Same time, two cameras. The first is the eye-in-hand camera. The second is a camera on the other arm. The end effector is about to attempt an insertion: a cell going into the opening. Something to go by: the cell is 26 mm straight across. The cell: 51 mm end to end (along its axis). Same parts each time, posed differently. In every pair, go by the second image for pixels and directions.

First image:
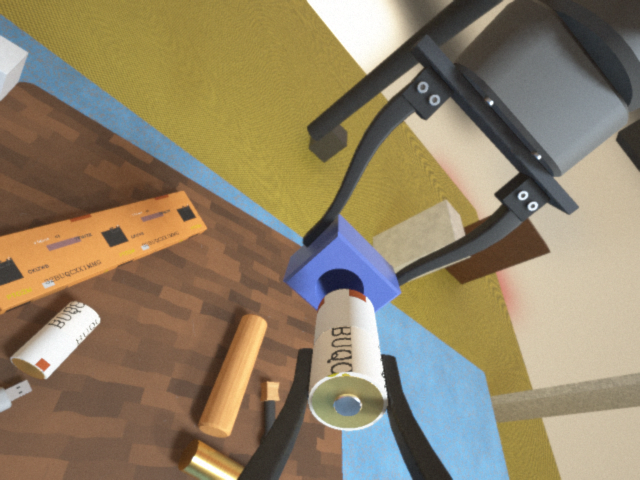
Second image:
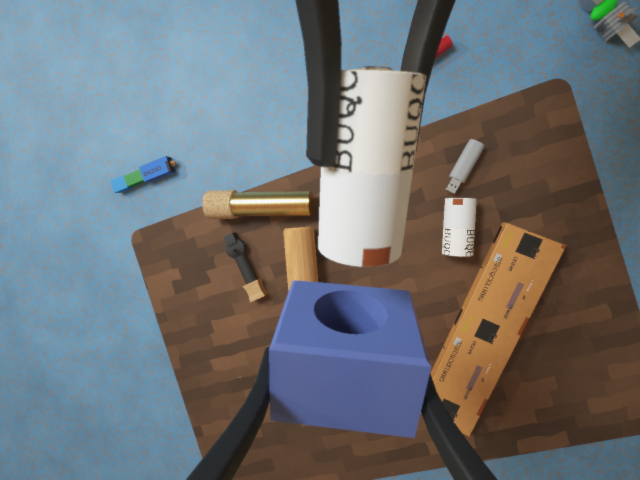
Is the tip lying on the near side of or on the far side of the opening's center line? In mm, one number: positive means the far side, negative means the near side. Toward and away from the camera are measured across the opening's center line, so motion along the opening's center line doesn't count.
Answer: -5
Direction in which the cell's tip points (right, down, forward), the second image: [-0.03, 0.92, 0.39]

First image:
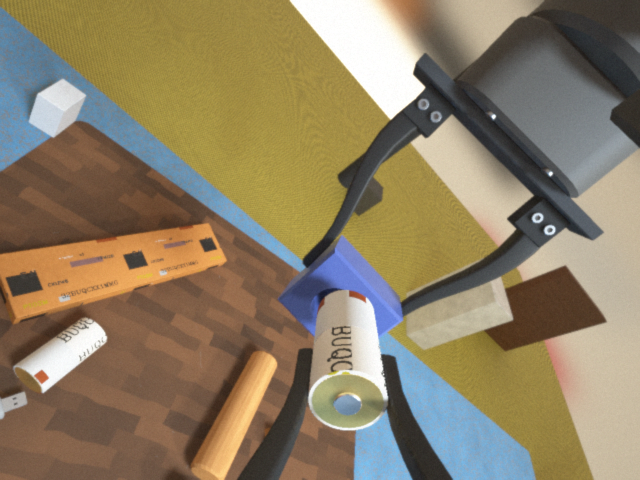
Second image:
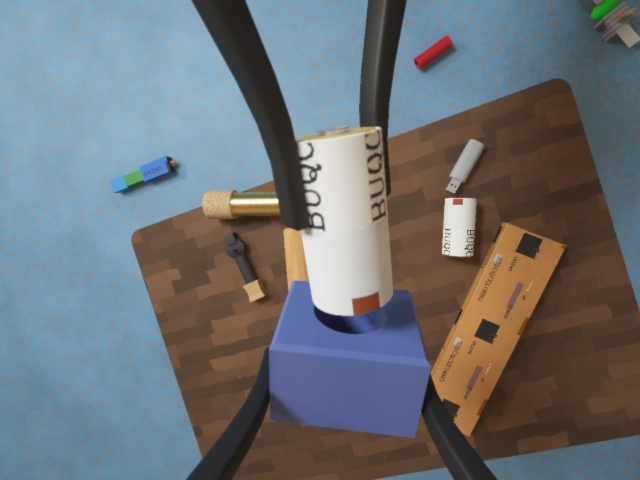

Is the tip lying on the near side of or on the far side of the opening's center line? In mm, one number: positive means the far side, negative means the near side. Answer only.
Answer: -8
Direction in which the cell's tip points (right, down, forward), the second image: [0.14, 0.92, 0.35]

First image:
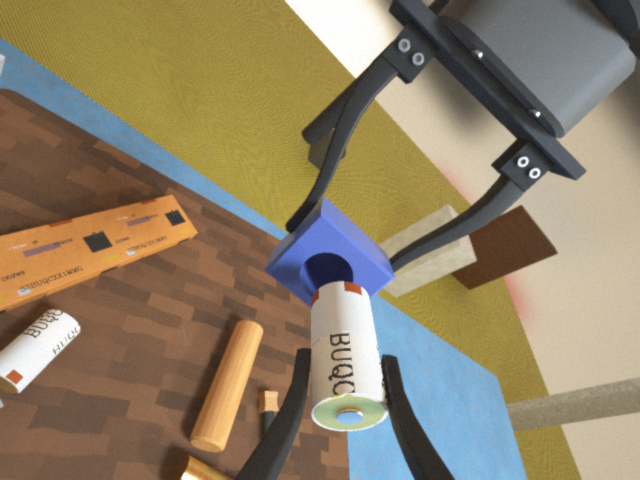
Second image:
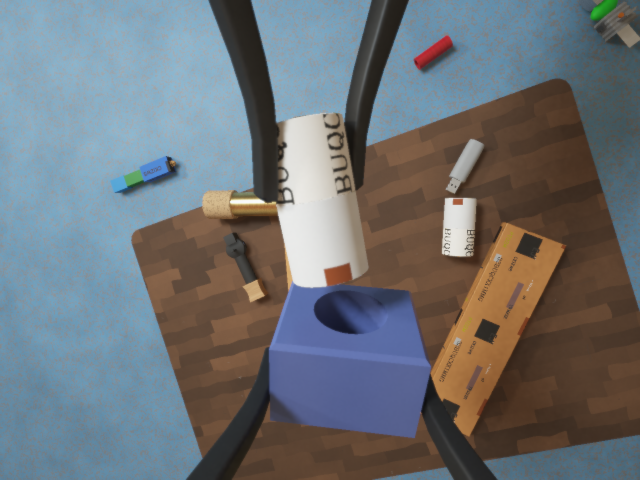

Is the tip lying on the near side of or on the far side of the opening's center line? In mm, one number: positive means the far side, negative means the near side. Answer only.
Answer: -1
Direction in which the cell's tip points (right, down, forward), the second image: [0.19, 0.96, 0.20]

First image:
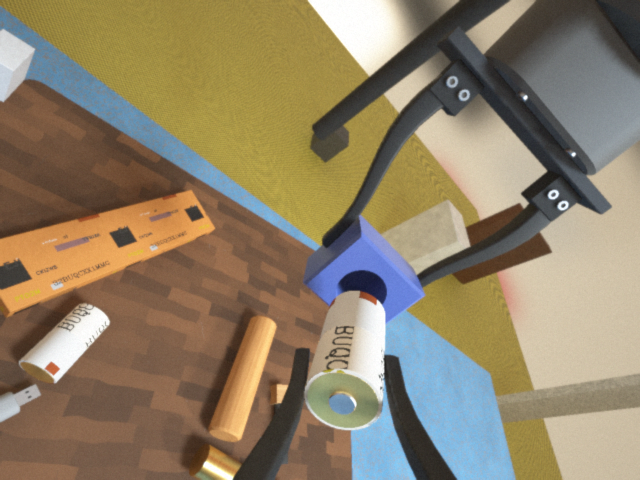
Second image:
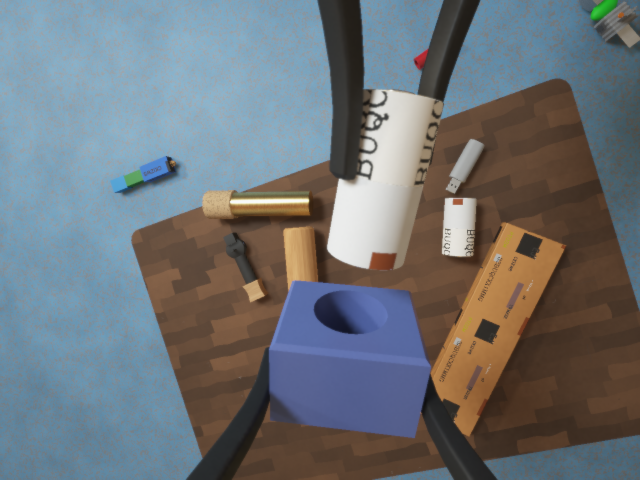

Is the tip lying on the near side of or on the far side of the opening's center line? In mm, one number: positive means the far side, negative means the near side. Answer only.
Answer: 2
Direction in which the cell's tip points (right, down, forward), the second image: [-0.15, 0.93, 0.32]
